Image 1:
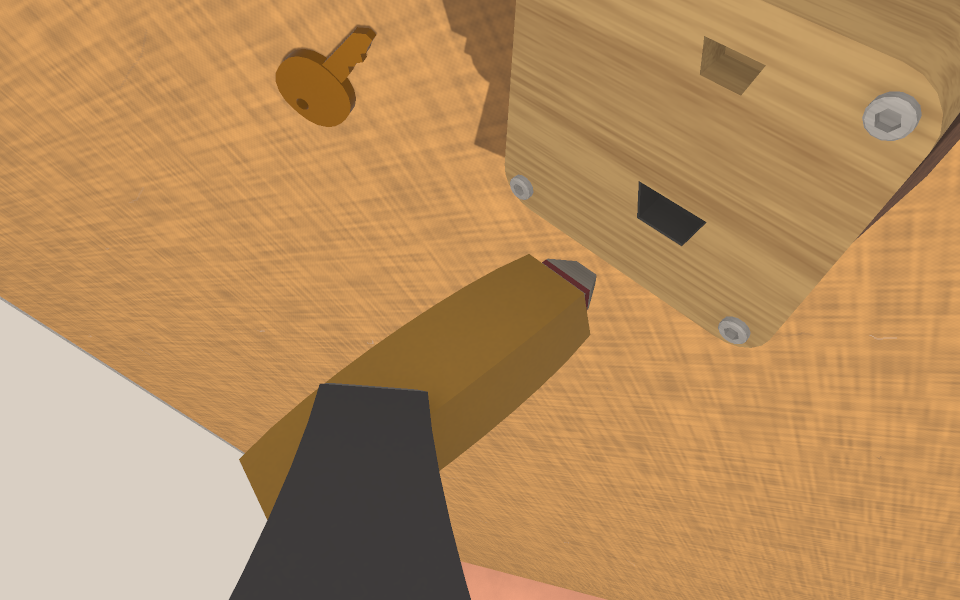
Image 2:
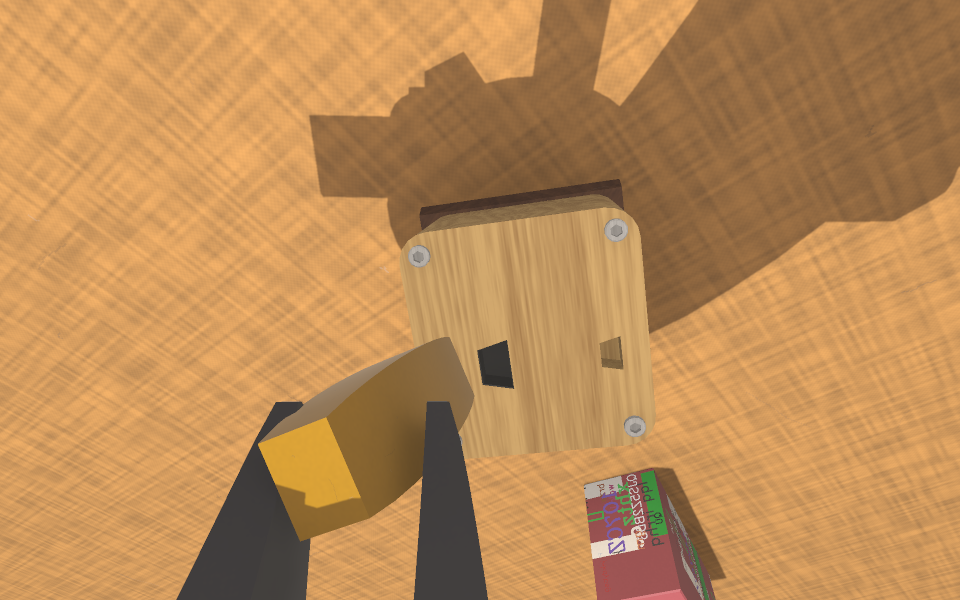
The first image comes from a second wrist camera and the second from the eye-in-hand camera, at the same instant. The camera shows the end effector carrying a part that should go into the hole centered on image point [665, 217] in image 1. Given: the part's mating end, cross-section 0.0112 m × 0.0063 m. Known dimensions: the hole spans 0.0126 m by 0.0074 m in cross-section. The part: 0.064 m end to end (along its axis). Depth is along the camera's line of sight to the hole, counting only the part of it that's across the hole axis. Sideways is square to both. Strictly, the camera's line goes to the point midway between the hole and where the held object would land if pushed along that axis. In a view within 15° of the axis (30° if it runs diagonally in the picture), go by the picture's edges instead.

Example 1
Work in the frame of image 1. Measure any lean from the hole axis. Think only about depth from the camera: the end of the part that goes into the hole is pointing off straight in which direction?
Toward the camera

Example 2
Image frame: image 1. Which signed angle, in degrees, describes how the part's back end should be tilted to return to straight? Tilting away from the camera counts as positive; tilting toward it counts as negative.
-8.1°

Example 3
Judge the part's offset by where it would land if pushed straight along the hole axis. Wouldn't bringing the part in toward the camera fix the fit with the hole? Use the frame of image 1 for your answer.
Yes

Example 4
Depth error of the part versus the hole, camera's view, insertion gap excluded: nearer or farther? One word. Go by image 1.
farther

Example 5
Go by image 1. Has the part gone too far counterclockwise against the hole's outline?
Yes

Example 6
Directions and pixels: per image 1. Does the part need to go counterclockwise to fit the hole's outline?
No

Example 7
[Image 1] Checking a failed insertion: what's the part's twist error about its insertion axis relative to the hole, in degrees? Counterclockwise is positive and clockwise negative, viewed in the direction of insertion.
16.3°

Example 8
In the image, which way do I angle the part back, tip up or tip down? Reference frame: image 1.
Tip up

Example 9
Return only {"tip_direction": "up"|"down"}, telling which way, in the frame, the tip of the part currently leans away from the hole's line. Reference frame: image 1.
{"tip_direction": "down"}

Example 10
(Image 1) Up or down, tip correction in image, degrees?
Up 6.7°
